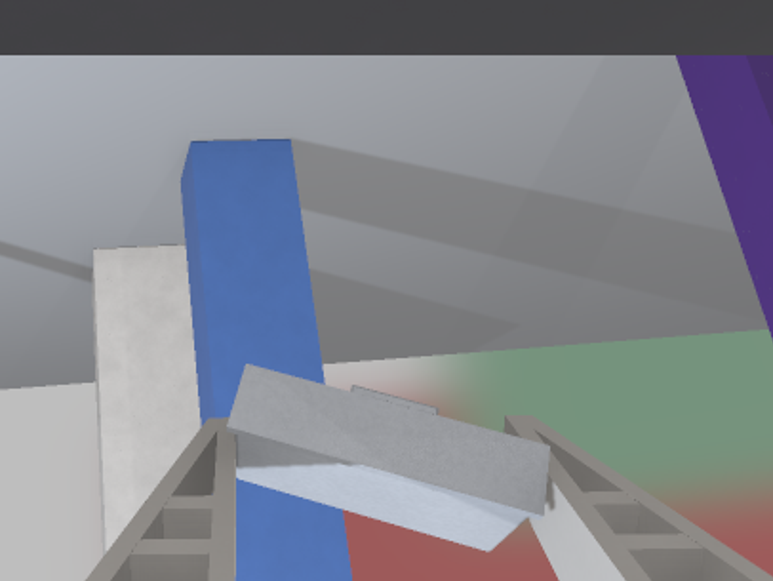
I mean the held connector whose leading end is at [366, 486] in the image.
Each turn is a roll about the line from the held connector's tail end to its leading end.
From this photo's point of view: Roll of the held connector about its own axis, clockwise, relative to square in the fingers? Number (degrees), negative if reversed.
16

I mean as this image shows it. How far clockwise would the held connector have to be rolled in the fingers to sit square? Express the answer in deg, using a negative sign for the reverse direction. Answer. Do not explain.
-16
